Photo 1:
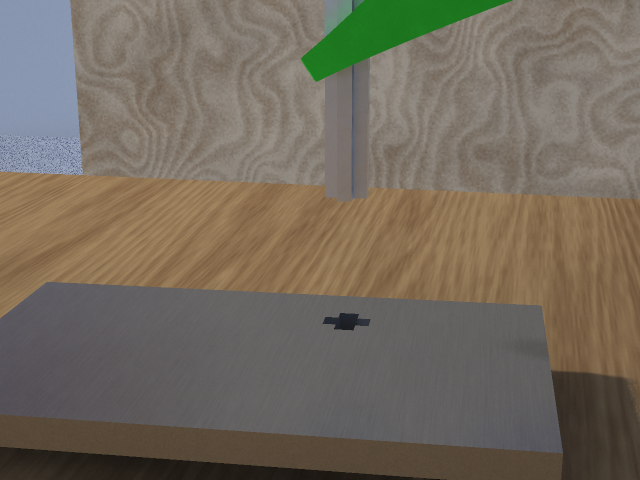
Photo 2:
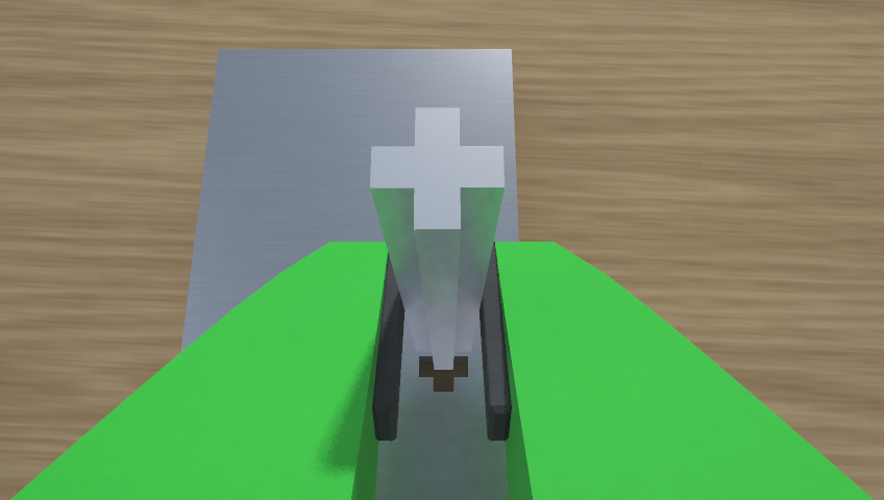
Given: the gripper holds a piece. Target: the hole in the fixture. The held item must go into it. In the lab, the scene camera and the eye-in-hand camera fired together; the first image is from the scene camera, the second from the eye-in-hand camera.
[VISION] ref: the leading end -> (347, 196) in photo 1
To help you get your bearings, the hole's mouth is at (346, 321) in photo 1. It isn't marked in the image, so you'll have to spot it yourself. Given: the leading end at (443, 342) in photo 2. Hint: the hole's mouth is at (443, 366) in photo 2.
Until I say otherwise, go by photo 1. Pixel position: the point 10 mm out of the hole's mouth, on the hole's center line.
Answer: (346, 274)
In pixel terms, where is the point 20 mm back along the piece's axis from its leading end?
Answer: (347, 94)
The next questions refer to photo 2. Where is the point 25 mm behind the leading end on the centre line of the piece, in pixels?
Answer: (442, 304)
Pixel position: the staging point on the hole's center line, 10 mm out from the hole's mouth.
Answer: (443, 358)
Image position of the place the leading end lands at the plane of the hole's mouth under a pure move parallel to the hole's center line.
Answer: (443, 366)
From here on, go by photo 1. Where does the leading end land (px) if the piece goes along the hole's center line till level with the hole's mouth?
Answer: (346, 321)
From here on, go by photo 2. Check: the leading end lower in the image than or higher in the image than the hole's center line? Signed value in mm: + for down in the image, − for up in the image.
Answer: 0.0
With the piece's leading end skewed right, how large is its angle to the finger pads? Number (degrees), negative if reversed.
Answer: 1
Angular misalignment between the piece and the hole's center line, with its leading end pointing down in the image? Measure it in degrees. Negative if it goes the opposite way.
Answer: 0
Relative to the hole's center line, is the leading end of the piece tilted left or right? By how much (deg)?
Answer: 1 deg right
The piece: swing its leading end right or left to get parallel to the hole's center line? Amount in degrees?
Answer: 1 deg left
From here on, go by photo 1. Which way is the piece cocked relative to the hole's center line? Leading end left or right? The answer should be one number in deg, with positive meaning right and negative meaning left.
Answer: 0
